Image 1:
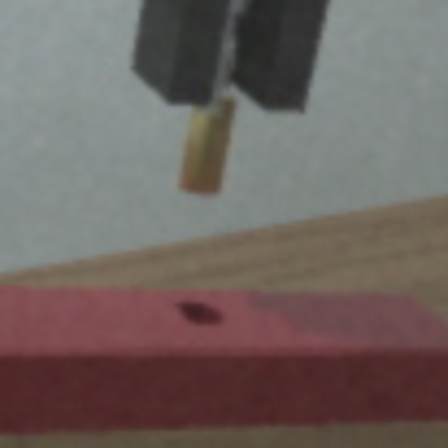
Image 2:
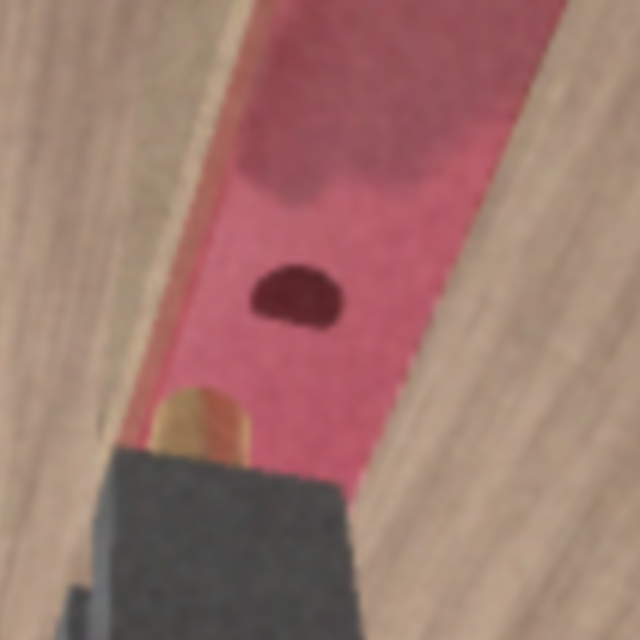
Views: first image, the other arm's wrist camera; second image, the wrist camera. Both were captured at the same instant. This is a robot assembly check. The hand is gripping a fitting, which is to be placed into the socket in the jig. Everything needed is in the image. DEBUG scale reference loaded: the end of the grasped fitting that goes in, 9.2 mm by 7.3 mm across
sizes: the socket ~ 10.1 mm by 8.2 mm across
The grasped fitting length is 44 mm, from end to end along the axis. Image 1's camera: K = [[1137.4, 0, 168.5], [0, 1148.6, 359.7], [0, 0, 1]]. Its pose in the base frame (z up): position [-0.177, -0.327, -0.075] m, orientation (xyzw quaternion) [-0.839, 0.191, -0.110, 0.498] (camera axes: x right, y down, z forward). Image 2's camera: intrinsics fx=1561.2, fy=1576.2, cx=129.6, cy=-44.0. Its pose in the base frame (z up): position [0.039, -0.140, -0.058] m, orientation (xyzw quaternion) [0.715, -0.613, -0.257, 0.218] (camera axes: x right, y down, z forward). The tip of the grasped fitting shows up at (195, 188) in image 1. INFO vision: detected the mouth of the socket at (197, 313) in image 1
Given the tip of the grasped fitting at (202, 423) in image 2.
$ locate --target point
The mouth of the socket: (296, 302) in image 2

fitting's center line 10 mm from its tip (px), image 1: (205, 133)
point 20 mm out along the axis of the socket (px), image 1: (217, 207)
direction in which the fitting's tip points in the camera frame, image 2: [0.12, -0.44, 0.89]
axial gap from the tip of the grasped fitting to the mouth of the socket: 20 mm
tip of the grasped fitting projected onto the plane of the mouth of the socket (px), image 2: (205, 284)
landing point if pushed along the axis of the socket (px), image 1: (176, 291)
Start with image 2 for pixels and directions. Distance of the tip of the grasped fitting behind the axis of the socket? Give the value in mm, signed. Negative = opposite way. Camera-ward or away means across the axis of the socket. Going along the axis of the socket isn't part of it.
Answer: -2
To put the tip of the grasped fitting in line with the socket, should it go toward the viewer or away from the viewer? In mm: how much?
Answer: 2 mm away
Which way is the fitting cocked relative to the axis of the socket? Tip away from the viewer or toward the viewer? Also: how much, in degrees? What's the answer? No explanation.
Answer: 2.5 degrees away
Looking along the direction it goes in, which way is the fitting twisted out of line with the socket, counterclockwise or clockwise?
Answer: It's twisted 30.1° clockwise out of line.
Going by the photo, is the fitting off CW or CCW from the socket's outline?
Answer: It's off 30.1° CW.
